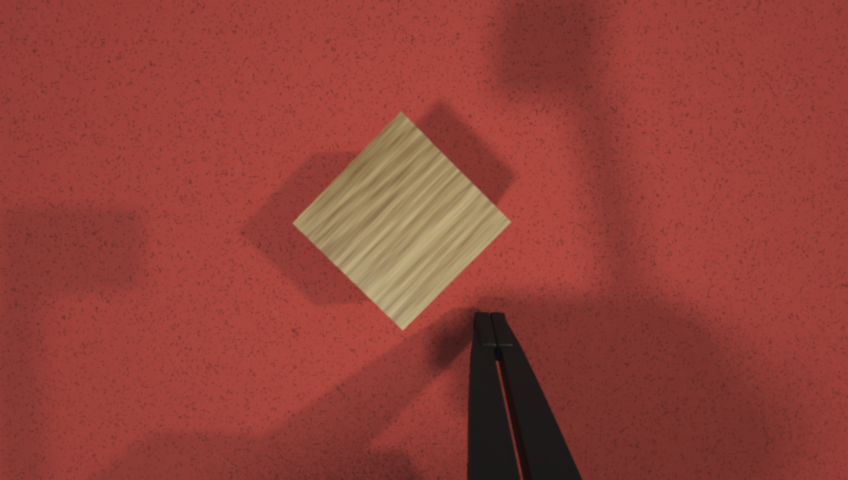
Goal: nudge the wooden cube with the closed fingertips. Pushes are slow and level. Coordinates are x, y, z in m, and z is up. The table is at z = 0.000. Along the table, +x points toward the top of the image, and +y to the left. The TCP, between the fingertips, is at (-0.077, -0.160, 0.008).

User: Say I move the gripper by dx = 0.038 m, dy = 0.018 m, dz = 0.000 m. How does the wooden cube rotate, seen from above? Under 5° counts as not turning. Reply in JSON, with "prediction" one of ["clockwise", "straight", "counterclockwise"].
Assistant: {"prediction": "counterclockwise"}

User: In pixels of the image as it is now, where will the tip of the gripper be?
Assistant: (445, 231)

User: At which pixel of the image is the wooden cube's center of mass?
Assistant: (406, 223)

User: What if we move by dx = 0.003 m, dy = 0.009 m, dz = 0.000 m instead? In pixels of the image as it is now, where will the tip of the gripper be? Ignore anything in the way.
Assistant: (467, 313)

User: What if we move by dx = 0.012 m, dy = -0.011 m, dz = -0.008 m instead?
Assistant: (510, 287)

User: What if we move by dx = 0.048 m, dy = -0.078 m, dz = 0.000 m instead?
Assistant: (674, 206)

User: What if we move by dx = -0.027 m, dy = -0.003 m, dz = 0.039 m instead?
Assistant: (524, 444)

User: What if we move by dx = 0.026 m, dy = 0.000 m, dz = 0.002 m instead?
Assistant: (489, 260)
